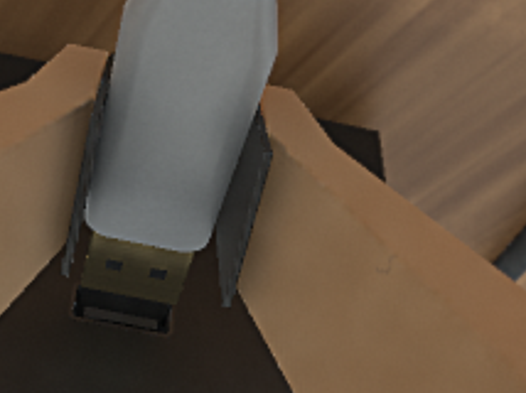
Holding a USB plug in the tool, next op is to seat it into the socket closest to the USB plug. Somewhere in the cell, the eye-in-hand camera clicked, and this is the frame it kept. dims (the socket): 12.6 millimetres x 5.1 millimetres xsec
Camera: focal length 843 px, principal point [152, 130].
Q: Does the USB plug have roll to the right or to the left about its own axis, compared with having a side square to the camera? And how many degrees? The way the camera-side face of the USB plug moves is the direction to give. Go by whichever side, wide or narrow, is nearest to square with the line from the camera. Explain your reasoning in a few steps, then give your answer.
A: Across its leading end, its midline runs from [83, 272] to [178, 291]
Square to the camera, that would run from [84, 269] to [177, 295]
So it's rolled about 5° to the right
So: right, 5°
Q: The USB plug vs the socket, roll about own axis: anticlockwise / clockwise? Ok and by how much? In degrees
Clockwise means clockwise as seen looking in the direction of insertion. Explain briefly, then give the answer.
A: Across its leading end, its midline runs from [83, 272] to [178, 291]
Matched to the socket, that would run from [83, 272] to [178, 291]
So it's rolled about 0°
So: 0°
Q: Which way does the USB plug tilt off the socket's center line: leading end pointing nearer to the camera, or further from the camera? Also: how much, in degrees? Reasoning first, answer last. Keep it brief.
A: If it were straight, the USB plug would be seen about 36° from end-on
It's seen about 36° from end-on
Its back end leans 36 - 36 = 0°
So: 0°
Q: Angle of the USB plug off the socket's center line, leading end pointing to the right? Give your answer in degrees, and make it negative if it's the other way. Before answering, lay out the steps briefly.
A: Leading end at [130, 282]
30 mm back along its center line: [178, 107]
If it were straight, that would be at [178, 107]
The difference has a component of 0.5 px to the right
At about 10.07 px/mm, that's 0.5 / 10.07 = 0.0 mm
Its back end leans asin(0.0 / 30) = 0° that way
So: 0
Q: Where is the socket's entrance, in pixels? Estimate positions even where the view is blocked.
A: [122, 308]
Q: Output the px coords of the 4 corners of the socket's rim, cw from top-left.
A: [78, 283], [172, 301], [168, 334], [71, 315]
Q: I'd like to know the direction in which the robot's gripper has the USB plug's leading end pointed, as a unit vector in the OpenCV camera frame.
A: [-0.18, 0.70, 0.69]
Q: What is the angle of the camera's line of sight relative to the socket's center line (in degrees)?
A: 34°
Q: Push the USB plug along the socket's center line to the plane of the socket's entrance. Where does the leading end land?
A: [123, 309]
